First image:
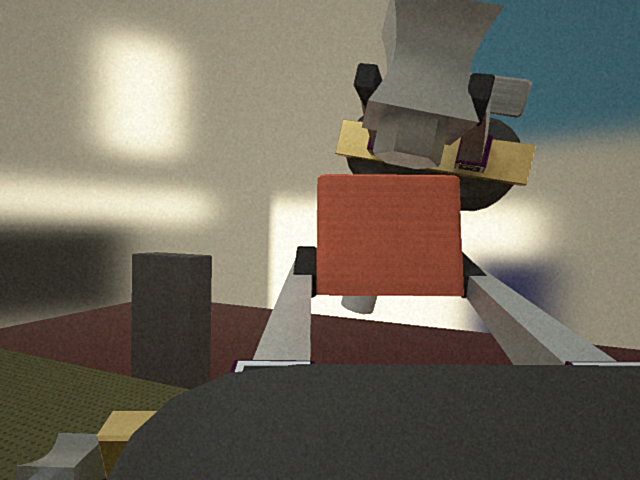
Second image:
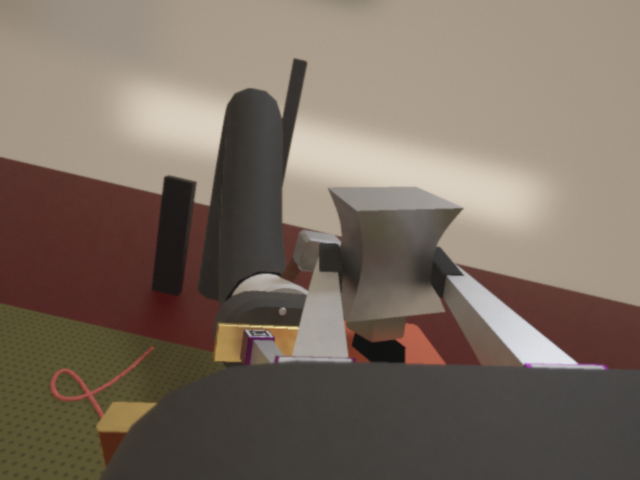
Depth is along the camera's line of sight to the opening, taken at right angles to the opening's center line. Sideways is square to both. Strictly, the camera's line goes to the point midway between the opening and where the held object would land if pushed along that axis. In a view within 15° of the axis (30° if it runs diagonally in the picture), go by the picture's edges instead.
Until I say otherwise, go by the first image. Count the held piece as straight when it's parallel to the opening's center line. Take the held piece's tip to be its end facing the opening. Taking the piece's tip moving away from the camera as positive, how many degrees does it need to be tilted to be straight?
-5.4°
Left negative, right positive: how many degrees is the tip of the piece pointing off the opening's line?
-13.1°
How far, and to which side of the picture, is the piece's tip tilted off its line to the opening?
13.1° to the left
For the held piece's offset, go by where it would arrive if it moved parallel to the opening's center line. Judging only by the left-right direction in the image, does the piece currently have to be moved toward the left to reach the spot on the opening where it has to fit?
Yes
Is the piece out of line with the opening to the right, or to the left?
right
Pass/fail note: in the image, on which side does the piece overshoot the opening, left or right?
Right
